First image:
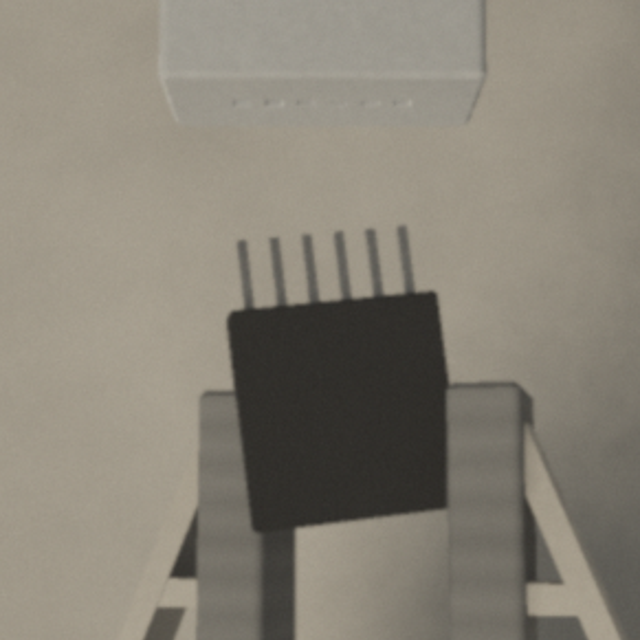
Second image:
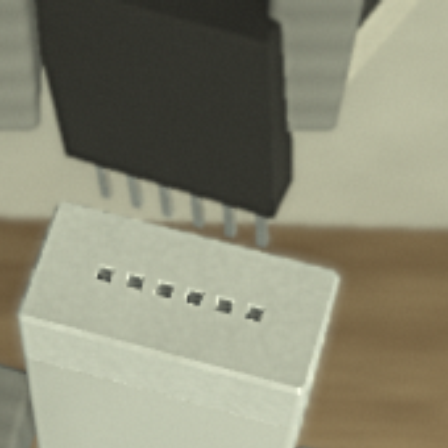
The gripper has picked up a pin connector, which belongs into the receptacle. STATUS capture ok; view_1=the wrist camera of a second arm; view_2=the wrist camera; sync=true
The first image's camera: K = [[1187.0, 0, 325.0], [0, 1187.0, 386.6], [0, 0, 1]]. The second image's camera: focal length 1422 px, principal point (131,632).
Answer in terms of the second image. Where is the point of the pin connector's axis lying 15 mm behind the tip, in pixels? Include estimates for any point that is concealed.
(165,77)
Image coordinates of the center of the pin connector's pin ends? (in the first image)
(322,233)
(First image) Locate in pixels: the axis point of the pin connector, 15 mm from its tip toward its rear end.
(345,424)
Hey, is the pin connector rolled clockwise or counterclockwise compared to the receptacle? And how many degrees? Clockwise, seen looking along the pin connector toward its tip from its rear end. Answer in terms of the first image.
8 degrees clockwise
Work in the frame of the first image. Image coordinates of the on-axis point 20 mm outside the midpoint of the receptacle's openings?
(322,354)
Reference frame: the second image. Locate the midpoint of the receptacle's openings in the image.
(179,292)
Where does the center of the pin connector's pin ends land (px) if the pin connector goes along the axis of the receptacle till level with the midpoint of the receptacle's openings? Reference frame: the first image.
(322,104)
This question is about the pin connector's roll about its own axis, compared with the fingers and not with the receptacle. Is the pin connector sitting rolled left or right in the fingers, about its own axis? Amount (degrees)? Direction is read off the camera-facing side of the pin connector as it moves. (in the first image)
24 degrees right
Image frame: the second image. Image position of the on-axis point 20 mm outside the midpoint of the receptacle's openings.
(188,139)
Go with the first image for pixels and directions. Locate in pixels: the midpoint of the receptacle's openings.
(322,103)
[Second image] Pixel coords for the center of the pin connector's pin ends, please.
(184,218)
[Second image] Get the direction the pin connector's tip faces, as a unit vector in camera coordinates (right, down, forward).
[0.11, 0.34, 0.93]
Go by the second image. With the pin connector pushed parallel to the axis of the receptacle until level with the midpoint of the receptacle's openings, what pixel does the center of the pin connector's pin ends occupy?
(179,292)
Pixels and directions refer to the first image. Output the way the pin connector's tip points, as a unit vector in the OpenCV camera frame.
[-0.12, -0.99, 0.09]
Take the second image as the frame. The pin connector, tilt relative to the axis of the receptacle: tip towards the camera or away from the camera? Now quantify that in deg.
2 degrees towards
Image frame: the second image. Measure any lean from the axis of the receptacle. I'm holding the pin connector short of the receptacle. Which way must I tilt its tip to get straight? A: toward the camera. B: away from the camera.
B
